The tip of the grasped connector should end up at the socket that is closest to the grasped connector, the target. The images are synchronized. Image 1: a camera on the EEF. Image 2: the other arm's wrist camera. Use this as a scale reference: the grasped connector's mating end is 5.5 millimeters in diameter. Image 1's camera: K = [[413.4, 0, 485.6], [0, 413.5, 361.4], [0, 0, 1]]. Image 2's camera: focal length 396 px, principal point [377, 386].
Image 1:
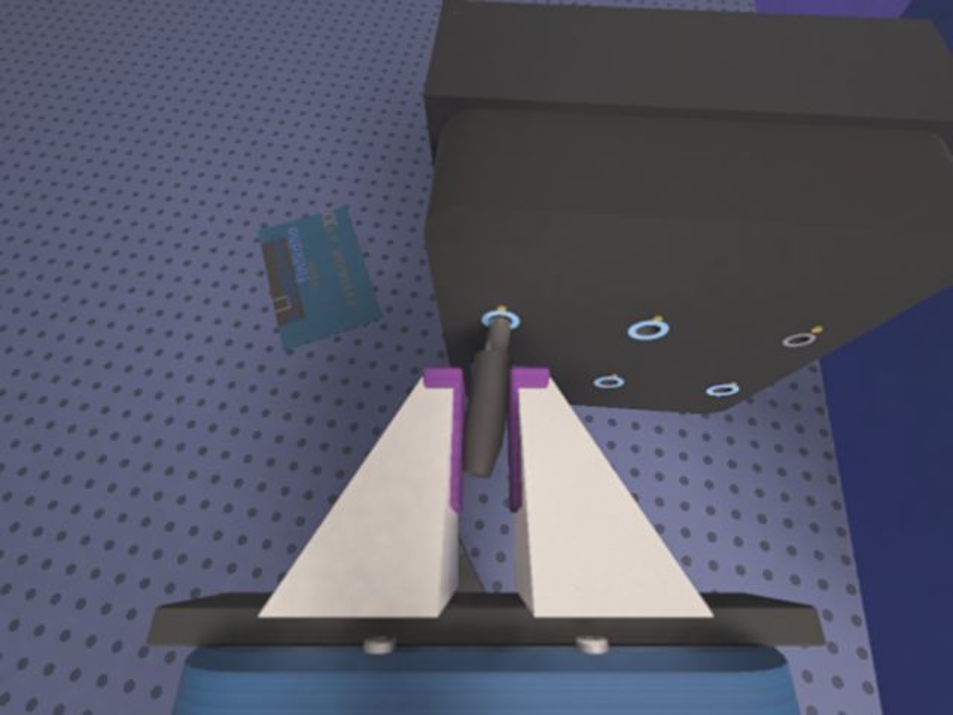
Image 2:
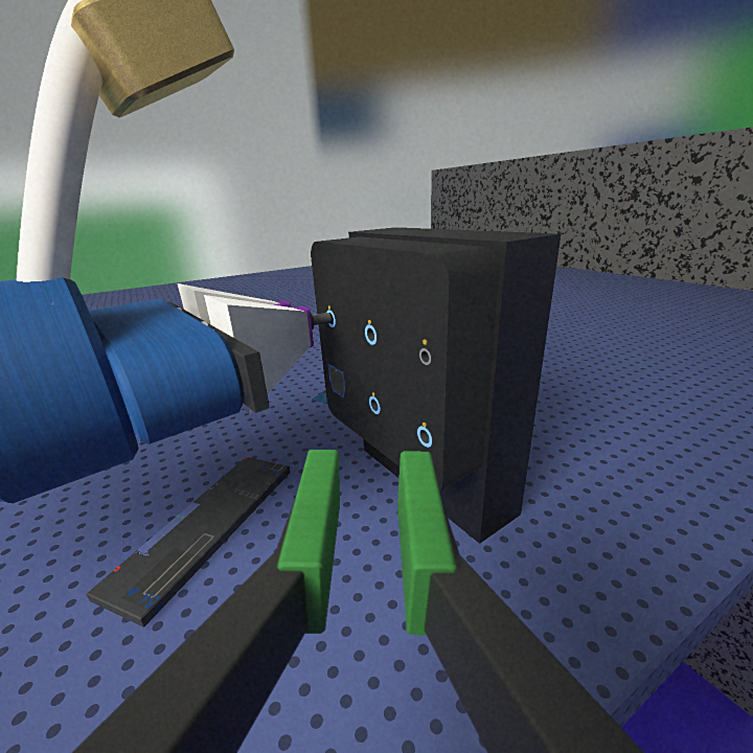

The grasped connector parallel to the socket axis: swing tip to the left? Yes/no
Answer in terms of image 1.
yes

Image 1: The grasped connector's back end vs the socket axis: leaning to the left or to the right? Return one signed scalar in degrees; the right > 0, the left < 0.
-4

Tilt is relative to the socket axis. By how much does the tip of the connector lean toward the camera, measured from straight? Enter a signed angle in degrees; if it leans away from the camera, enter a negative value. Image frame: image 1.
-2°

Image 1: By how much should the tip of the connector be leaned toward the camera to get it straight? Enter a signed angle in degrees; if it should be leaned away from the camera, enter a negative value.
2°

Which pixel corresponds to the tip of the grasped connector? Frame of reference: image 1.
[500, 320]

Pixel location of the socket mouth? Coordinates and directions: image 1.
[500, 320]

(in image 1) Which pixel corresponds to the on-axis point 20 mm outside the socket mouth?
[495, 394]

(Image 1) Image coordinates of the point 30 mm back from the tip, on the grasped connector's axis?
[482, 435]

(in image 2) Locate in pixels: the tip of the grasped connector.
[330, 317]

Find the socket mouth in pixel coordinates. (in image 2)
[330, 318]

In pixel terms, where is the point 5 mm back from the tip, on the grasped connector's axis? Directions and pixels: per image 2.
[321, 318]

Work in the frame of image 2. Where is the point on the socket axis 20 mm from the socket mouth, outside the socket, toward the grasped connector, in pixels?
[296, 326]

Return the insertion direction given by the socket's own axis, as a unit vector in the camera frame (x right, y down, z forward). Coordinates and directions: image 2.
[0.82, -0.28, 0.51]

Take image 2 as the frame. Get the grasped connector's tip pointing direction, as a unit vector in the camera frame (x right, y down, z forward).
[0.86, -0.23, 0.46]

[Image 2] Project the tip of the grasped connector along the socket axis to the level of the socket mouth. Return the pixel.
[330, 317]

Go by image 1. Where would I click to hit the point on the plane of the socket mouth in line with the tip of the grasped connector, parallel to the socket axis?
[500, 319]

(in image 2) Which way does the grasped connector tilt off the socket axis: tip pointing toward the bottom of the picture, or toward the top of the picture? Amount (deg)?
down, 3 degrees
